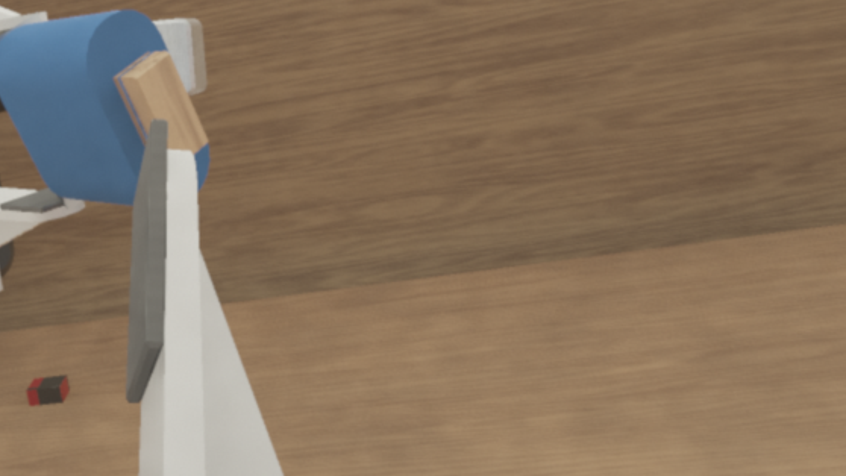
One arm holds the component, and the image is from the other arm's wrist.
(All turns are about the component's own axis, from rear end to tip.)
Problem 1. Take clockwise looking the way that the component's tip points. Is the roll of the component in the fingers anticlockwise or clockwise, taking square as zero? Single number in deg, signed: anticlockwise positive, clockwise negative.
-19

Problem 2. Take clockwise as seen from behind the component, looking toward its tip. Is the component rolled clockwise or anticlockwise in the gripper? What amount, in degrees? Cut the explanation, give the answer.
Clockwise, 19°
